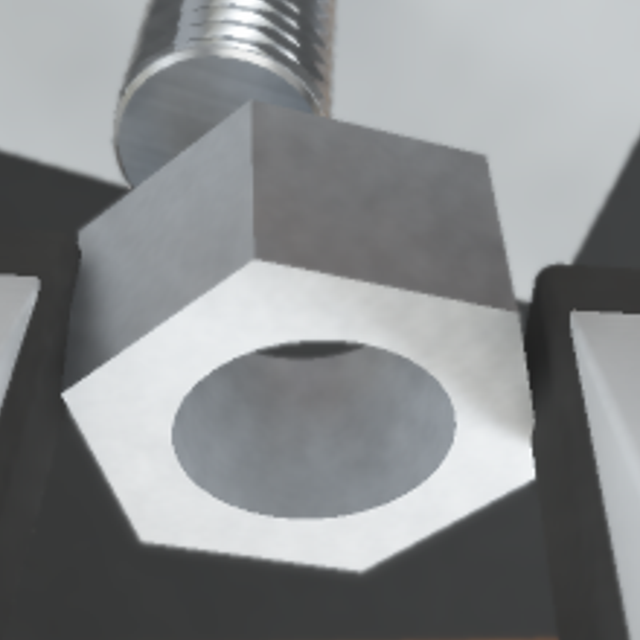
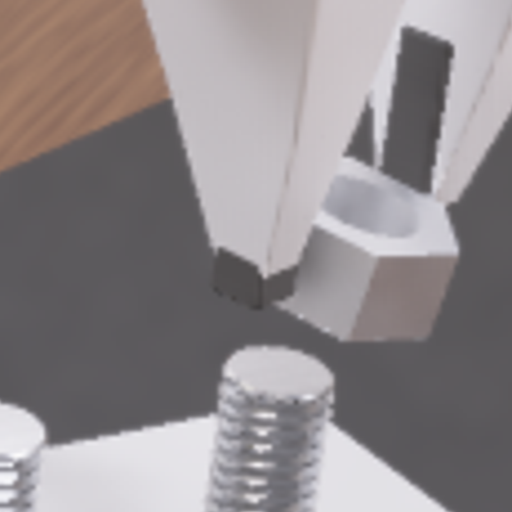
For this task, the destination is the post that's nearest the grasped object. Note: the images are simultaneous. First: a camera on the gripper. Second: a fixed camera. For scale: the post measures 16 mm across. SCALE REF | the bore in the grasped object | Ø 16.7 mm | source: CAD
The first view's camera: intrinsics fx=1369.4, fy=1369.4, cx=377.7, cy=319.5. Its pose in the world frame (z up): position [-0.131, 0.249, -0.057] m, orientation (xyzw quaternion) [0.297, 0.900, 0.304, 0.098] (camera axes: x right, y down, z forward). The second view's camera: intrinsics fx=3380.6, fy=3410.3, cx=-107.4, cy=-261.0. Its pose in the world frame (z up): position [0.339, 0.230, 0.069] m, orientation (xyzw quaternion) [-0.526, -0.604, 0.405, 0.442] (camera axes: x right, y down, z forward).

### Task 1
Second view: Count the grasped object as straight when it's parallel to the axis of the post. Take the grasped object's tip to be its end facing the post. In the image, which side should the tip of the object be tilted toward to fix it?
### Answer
Right
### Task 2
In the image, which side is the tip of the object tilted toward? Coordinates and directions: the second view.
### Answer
Left
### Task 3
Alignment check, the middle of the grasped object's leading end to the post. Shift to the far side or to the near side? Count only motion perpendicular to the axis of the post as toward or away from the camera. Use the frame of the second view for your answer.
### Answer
Near side
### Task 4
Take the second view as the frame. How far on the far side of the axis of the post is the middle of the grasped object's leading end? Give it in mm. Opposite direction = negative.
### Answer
4.2
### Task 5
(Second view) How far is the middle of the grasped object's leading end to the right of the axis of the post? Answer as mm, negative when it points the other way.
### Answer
5.5
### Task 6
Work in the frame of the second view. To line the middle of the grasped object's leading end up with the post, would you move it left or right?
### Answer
Left
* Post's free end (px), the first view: (220, 148)
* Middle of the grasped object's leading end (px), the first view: (305, 273)
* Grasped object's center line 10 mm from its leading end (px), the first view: (312, 389)
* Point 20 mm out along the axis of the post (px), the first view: (191, 319)
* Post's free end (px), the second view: (280, 371)
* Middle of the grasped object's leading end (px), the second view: (332, 290)
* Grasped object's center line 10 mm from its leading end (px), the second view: (355, 228)
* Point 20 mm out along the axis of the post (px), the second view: (300, 239)
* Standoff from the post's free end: 11.5 mm
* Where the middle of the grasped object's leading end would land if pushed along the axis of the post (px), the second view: (321, 365)
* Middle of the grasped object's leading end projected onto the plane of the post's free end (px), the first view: (311, 181)
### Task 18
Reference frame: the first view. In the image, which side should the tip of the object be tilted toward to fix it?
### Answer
Right
